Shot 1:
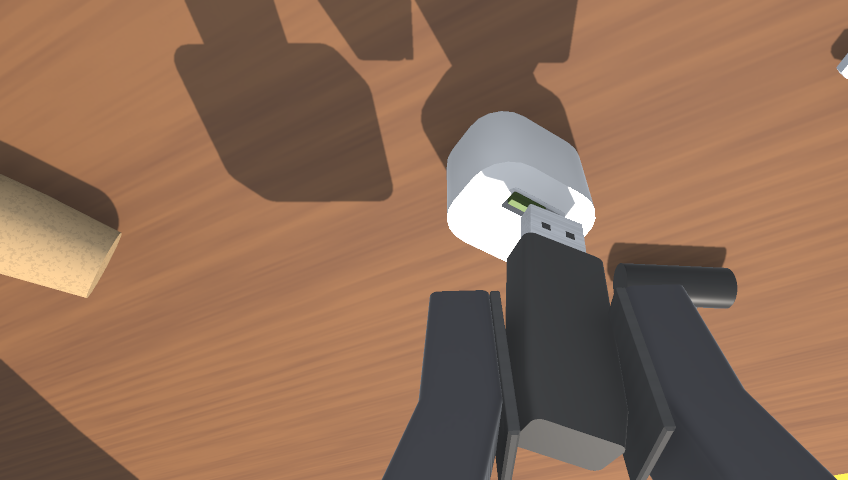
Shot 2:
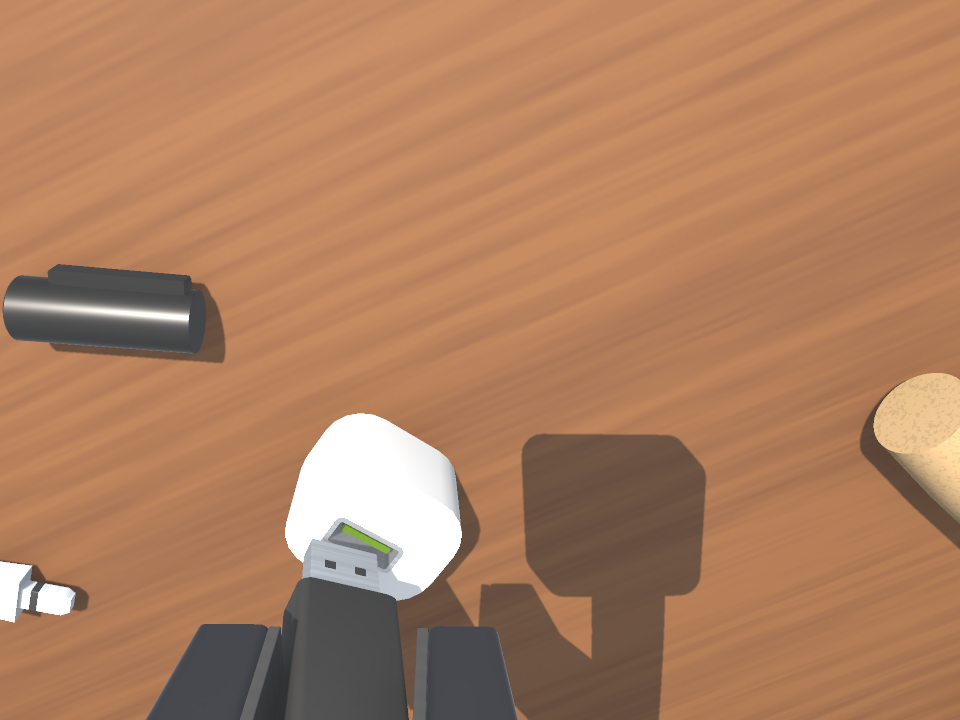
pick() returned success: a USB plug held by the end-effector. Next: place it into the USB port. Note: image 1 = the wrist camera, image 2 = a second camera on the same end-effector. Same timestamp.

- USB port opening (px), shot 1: (531,210)
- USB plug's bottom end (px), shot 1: (551,221)
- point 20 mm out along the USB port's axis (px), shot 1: (543,281)
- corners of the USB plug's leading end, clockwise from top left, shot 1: (530,202), (582,223), (571,238), (519,218)
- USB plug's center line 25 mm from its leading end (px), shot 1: (557,310)
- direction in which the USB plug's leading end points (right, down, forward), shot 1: [0.12, -0.64, 0.76]
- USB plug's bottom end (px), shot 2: (340,555)
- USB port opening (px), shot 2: (363,546)
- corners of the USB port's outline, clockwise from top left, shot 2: (341,521), (399,551), (384,570), (326,540)
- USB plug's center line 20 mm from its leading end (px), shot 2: (341,644)
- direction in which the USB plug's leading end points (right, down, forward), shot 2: [-0.18, -0.43, 0.88]
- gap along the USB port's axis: 3.0 mm
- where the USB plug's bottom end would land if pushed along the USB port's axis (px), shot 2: (342,544)
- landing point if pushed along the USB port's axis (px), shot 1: (549,211)
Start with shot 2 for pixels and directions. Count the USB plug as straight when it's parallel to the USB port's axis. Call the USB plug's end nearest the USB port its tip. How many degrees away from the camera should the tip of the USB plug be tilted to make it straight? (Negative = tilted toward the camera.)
3°
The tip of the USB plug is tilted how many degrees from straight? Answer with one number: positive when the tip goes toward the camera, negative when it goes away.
+3°
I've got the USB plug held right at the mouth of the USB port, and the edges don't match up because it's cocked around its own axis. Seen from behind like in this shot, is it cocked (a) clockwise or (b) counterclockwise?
b
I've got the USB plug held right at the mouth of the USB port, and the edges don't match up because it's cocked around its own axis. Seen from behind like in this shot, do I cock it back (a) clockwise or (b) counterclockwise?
a
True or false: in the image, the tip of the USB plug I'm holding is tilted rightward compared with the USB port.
False
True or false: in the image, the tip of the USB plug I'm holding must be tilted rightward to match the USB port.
True
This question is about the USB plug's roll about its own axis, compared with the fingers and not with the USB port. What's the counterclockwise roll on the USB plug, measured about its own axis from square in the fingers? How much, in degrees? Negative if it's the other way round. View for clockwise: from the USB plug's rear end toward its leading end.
-23
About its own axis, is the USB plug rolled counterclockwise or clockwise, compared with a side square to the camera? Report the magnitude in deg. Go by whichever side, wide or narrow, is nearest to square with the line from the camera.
21 deg clockwise
